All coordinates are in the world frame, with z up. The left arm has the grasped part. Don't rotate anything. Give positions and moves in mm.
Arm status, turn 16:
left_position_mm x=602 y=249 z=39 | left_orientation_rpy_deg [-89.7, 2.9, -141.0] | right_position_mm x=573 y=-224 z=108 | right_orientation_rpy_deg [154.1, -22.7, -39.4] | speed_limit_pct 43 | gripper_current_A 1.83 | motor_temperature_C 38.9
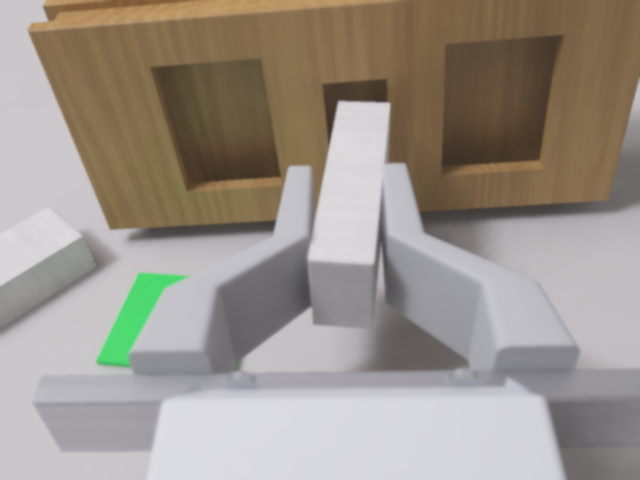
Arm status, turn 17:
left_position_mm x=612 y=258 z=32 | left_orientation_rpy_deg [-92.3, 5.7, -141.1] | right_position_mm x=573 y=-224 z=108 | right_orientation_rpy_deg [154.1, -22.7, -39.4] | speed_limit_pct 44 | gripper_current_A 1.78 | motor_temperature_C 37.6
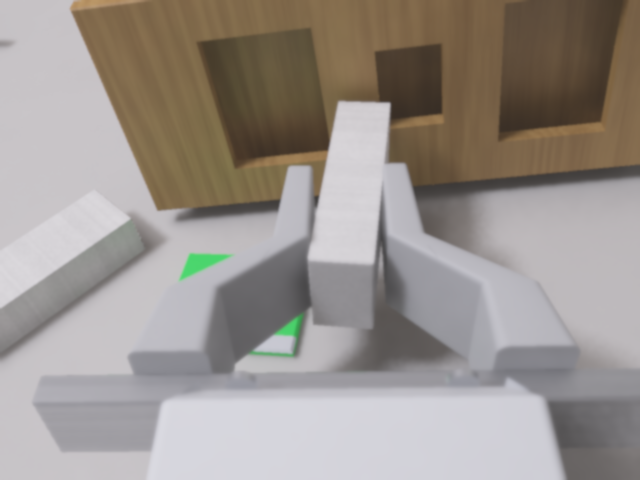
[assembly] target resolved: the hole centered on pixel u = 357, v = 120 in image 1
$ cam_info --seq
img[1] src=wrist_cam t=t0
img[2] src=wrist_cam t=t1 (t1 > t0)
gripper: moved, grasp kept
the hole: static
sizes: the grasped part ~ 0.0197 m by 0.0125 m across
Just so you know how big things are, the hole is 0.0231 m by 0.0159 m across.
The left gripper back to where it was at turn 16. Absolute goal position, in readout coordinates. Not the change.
x=602 y=249 z=39
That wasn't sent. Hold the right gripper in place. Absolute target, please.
x=573 y=-224 z=108
